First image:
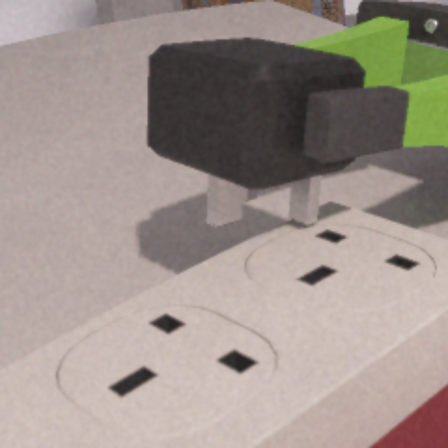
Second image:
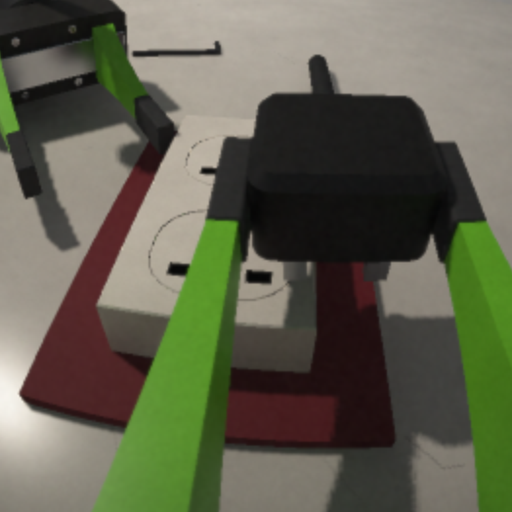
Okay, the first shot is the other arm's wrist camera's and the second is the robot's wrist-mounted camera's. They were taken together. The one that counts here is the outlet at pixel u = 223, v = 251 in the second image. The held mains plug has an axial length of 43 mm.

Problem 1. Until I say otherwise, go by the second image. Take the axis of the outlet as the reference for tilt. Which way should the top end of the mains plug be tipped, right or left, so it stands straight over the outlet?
It should be tipped right.

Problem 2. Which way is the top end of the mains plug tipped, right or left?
It's tipped left.

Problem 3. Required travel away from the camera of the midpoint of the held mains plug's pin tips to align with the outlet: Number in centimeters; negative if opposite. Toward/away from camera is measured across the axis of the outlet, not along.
0.02

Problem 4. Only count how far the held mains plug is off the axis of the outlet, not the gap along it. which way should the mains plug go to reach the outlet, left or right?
left

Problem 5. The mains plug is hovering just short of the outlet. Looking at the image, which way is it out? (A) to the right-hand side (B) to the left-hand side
A

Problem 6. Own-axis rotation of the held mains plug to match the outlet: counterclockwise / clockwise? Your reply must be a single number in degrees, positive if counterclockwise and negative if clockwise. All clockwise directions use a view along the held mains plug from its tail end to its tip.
0

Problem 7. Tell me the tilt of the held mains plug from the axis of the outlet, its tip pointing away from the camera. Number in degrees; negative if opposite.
8

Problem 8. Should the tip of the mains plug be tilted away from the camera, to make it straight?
No
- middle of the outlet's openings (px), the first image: (339, 263)
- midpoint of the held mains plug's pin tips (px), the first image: (246, 216)
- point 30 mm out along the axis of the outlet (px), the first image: (336, 140)
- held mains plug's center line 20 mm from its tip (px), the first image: (250, 141)
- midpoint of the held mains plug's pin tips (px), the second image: (333, 250)
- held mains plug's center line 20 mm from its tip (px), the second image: (338, 201)
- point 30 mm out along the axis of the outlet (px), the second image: (221, 165)
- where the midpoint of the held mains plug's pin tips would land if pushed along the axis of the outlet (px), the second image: (332, 258)
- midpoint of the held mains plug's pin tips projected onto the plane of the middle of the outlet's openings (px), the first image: (247, 227)

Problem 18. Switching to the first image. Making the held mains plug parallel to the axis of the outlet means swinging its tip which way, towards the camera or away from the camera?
away
